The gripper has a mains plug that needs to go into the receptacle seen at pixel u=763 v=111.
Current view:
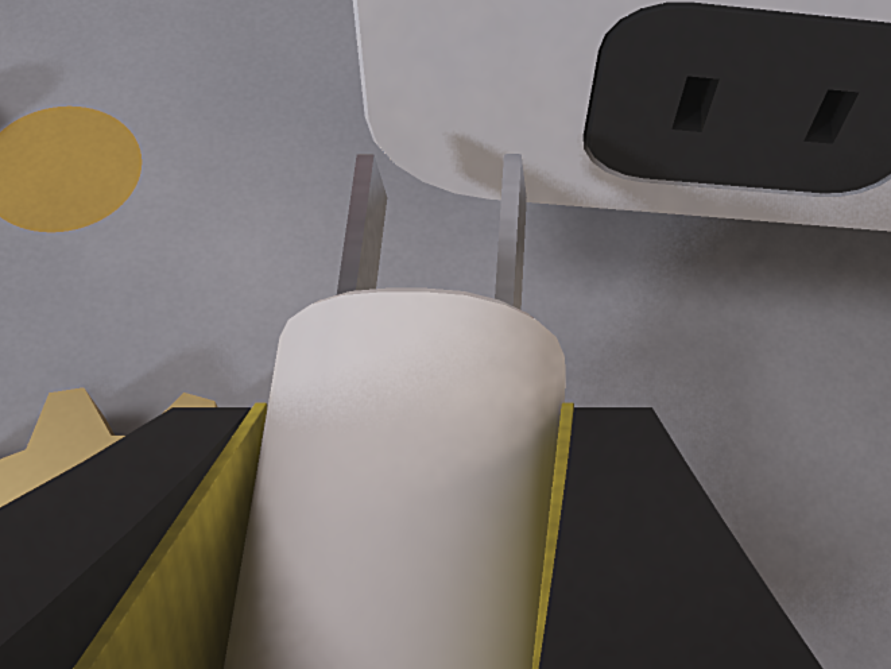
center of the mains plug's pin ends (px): (444, 173)
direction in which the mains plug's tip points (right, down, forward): [0.00, -0.87, 0.49]
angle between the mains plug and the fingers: 38°
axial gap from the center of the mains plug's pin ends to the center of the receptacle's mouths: 6.6 mm
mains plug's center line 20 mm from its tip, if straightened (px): (426, 378)
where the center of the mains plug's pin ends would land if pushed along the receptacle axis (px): (449, 113)
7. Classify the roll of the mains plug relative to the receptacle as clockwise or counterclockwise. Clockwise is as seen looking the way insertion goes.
counterclockwise
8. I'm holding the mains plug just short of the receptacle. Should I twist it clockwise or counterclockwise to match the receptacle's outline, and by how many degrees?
Clockwise, 8 degrees.
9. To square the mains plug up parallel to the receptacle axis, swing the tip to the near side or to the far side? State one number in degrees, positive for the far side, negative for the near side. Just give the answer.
-2
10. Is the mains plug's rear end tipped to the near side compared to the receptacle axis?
yes
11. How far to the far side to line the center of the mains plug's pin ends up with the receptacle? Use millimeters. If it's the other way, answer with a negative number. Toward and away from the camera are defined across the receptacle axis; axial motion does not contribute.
-0.9
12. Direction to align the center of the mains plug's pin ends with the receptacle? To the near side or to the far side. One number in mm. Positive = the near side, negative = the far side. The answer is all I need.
0.9
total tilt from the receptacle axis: 2°
